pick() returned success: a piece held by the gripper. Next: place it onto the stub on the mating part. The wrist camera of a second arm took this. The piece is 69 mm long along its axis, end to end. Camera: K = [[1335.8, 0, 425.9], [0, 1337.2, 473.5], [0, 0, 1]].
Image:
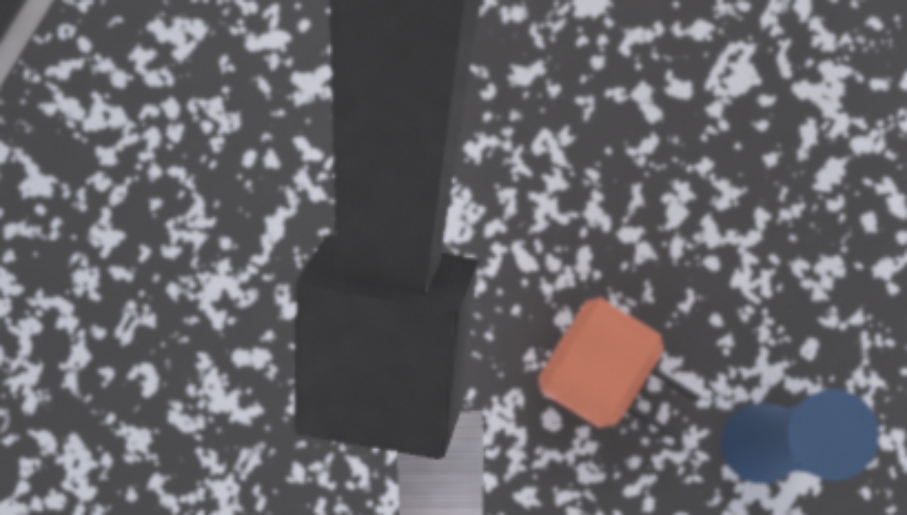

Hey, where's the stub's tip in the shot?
[439, 424]
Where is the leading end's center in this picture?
[379, 418]
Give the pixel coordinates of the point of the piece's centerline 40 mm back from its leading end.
[406, 23]
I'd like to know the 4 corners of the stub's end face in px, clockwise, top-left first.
[397, 412], [481, 411], [483, 436], [396, 437]
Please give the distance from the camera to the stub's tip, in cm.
14.2 cm
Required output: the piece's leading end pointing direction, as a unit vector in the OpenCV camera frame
[-0.08, 0.82, 0.57]
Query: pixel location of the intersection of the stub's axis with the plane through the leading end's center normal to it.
[439, 398]
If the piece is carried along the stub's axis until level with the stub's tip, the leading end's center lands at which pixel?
[381, 445]
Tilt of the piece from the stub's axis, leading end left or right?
Left
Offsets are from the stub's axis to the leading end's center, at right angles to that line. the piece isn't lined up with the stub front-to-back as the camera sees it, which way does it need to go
back, away from the camera
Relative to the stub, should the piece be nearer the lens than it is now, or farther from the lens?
Farther
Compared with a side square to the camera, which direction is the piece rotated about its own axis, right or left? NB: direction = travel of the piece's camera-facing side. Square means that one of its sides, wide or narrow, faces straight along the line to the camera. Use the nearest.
Left
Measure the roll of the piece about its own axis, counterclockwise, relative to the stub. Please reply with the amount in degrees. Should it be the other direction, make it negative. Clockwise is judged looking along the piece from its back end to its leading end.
-11
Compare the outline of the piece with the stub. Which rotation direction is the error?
Clockwise
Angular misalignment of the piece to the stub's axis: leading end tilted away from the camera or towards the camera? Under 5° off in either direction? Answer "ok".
ok
